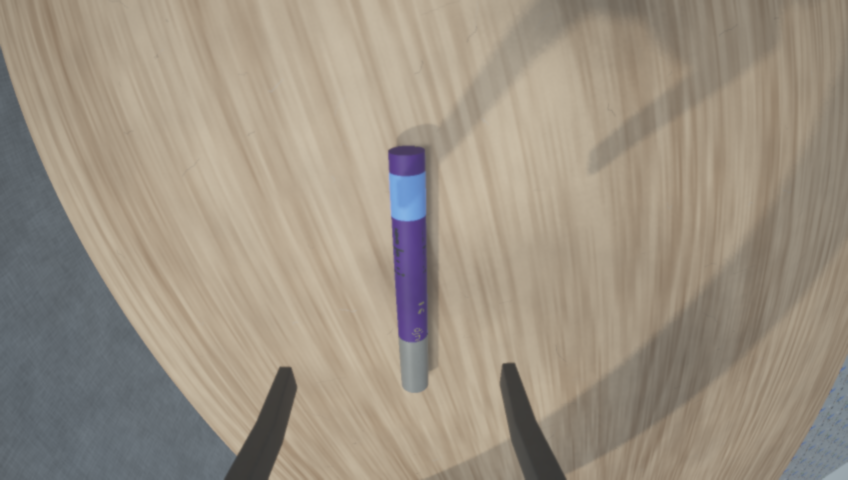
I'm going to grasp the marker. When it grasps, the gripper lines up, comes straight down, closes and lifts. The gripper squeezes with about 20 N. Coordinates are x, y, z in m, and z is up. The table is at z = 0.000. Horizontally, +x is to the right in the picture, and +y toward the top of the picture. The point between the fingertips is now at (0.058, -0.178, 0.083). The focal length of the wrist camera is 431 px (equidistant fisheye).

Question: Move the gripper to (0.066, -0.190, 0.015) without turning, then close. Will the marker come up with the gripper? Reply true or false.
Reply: false
